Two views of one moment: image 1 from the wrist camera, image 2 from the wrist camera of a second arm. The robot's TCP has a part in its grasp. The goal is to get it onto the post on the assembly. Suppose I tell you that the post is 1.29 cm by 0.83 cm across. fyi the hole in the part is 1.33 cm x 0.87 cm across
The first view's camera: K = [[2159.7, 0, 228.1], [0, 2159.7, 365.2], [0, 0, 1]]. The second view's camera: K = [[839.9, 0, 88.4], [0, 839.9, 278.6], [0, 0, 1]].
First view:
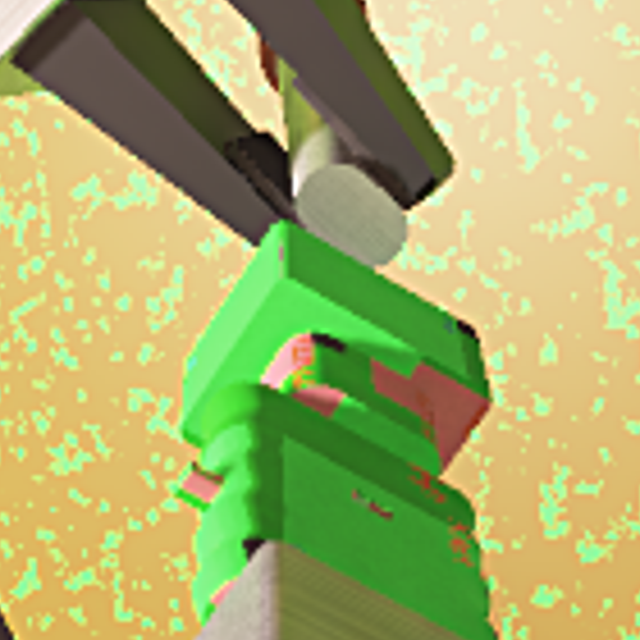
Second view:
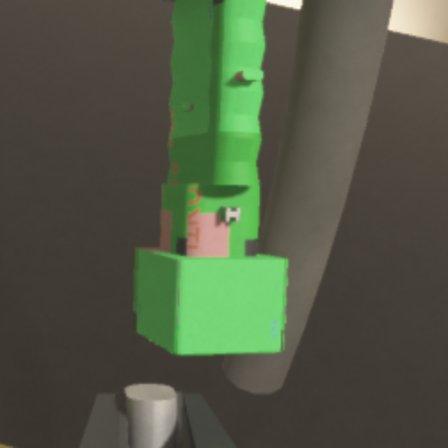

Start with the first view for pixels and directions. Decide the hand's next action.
Roll the part 13.8 degrees clockwise, as seen from its tail end. Move the part 4.4 mm right and 10.7 mm closer to the camera. Then slide it straight on.
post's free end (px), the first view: [352, 217]
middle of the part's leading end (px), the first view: [330, 350]
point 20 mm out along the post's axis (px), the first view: [367, 293]
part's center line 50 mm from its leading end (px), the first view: [349, 606]
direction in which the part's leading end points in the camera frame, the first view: [0.01, -0.42, 0.91]
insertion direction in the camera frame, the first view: [-0.02, -0.42, 0.91]
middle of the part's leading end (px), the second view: [203, 340]
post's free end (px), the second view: [150, 392]
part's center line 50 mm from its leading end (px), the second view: [214, 47]
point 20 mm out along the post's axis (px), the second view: [151, 273]
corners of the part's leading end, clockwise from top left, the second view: [131, 329], [228, 327], [286, 352], [174, 355]
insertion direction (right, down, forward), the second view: [0.00, 1.00, 0.08]
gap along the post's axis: 7.8 mm
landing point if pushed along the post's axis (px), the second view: [203, 384]
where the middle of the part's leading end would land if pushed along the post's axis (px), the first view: [326, 319]

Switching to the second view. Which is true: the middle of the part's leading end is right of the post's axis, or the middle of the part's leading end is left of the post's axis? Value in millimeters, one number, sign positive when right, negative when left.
+9.0

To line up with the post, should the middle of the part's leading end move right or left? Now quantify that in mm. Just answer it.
left, 9.0 mm
